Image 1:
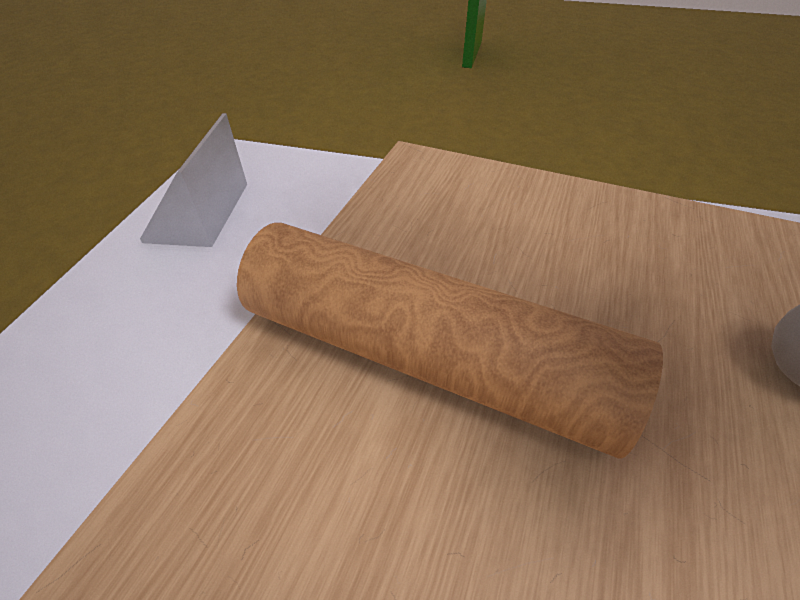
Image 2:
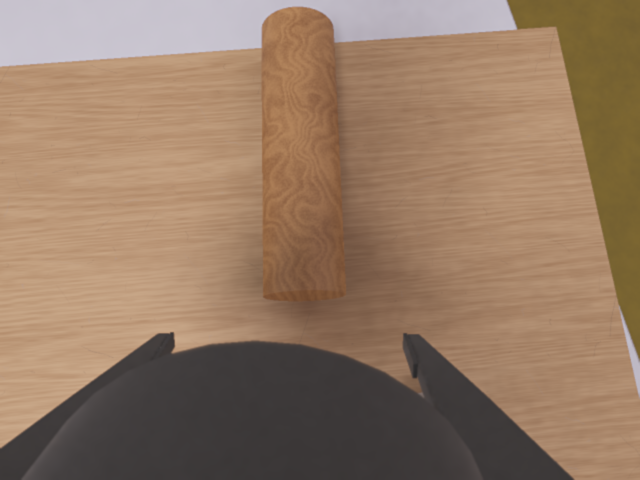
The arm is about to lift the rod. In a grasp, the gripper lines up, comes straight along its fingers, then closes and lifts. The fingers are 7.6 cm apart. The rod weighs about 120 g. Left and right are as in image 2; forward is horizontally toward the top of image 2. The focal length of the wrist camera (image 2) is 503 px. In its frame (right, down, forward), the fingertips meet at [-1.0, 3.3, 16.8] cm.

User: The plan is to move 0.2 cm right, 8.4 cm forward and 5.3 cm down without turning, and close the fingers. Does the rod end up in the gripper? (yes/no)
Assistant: no

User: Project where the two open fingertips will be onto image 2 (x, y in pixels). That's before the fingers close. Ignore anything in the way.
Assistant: [222, 164] and [382, 165]

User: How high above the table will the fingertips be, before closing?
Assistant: 4.6 cm
